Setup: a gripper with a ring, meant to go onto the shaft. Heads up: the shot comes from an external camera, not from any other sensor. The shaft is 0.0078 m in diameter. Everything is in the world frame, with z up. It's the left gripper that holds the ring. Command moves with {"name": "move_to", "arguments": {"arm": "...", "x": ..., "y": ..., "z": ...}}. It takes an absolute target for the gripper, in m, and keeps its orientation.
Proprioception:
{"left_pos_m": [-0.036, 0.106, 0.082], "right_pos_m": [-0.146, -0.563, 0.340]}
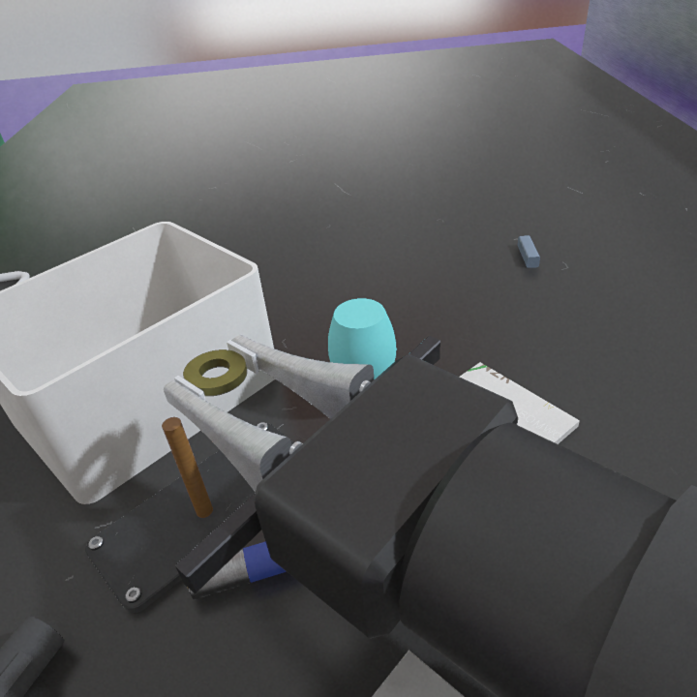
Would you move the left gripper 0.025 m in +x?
{"name": "move_to", "arguments": {"arm": "left", "x": -0.011, "y": 0.106, "z": 0.082}}

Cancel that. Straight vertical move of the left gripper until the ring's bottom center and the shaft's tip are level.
{"name": "move_to", "arguments": {"arm": "left", "x": -0.036, "y": 0.106, "z": 0.066}}
